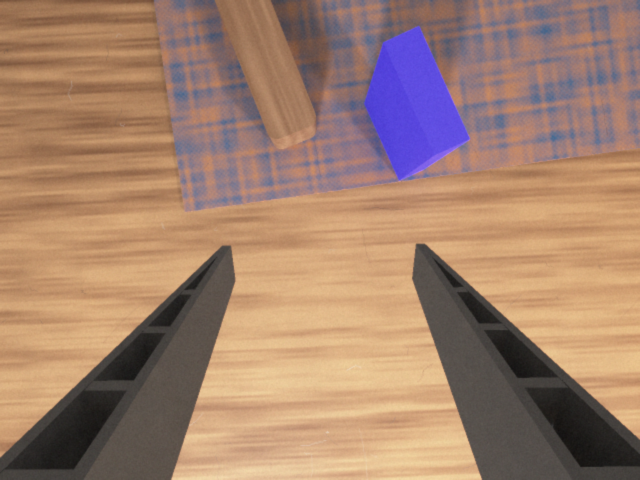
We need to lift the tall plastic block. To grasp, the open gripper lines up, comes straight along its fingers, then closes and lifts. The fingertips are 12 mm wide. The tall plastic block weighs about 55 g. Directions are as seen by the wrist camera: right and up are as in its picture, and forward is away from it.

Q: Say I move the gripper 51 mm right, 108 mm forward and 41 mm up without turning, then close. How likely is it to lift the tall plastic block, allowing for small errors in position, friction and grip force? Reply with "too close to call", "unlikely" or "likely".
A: unlikely

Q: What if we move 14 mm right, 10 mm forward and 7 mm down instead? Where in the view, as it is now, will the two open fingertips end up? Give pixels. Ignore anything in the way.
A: (282, 282) and (447, 281)

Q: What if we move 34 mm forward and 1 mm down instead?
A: (253, 259) and (391, 258)

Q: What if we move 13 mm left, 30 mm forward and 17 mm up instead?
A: (218, 215) and (361, 213)

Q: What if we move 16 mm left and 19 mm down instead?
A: (182, 324) and (362, 322)

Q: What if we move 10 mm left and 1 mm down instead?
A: (201, 266) and (381, 264)

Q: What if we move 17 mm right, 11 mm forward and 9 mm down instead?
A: (292, 287) and (456, 285)

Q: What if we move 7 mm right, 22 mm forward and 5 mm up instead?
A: (267, 245) and (418, 243)

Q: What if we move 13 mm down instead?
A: (233, 306) and (413, 305)
